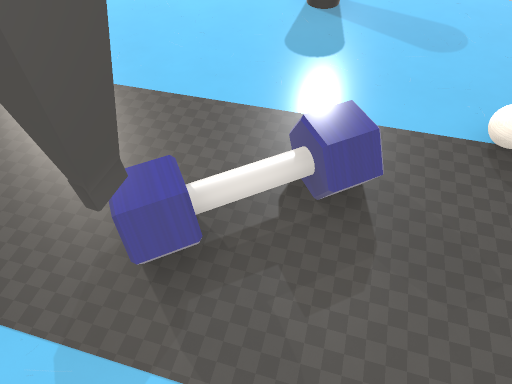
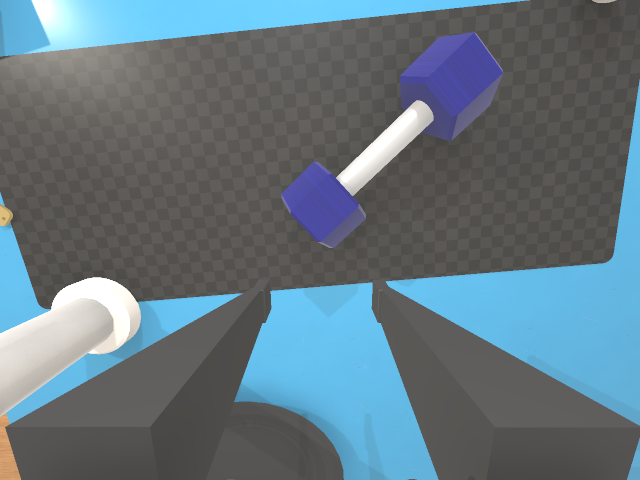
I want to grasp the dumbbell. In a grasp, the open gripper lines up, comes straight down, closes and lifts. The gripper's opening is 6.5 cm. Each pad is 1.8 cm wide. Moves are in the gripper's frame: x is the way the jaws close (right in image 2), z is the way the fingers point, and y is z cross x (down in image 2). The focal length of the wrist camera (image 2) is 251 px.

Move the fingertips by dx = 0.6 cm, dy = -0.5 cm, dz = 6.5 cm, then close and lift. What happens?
The fingers miss it, and close on air.
